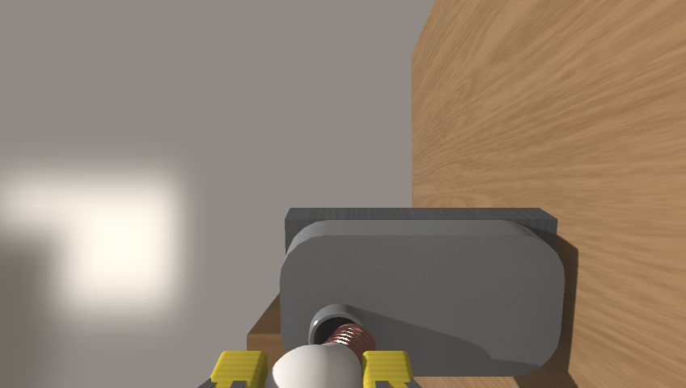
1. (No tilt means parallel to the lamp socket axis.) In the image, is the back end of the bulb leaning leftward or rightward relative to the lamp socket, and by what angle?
Leftward, 20°
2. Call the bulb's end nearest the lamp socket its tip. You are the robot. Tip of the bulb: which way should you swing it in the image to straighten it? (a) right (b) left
b
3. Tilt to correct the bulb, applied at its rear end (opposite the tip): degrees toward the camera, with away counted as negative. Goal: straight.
-2°
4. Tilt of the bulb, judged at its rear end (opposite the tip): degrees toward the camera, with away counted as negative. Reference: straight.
2°
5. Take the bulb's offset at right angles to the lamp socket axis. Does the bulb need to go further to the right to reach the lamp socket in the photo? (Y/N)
N
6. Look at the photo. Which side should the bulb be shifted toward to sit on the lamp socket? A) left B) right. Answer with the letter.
A
